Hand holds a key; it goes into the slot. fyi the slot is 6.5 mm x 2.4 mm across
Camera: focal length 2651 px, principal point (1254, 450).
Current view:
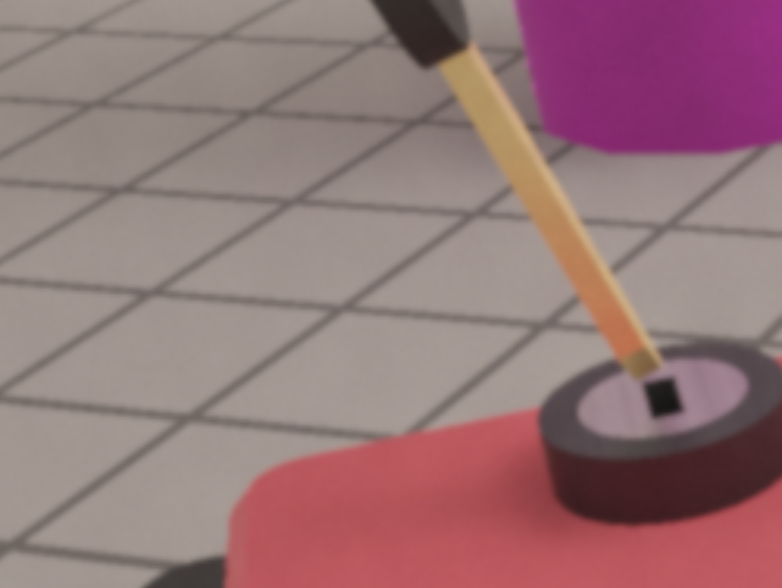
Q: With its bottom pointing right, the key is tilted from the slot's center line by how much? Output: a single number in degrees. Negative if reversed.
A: 17
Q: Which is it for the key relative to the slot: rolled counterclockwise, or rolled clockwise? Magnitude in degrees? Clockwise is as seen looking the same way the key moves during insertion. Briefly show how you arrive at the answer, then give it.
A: Across its bottom, its midline runs from (634, 376) to (661, 362)
Matched to the slot, that would run from (634, 376) to (661, 362)
So it's rolled about 0°
Final answer: 0°
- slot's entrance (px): (663, 398)
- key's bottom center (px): (647, 369)
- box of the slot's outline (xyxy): [641, 376, 685, 420]
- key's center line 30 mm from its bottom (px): (430, 10)
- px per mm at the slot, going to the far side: 5.9
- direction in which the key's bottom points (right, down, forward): [0.37, 0.78, 0.50]
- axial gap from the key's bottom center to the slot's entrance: 2.6 mm
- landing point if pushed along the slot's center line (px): (654, 402)
